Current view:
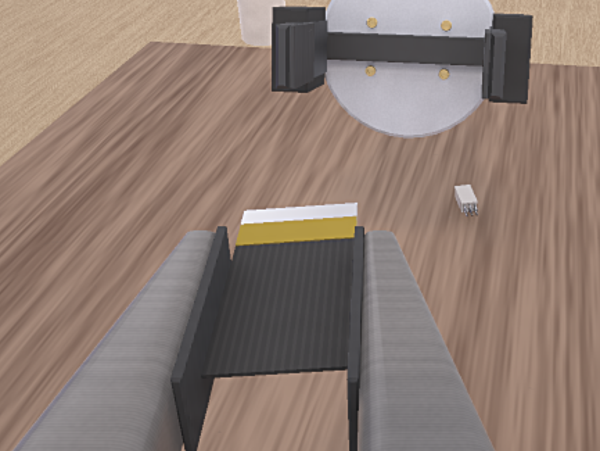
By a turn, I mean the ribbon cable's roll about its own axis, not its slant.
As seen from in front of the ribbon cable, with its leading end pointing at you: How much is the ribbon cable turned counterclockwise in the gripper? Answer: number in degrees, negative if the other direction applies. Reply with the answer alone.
-5
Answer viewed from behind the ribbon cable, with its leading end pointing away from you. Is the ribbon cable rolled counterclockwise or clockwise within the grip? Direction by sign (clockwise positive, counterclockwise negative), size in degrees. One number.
-5
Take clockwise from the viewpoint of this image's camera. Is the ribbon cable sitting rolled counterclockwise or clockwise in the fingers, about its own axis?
Counterclockwise
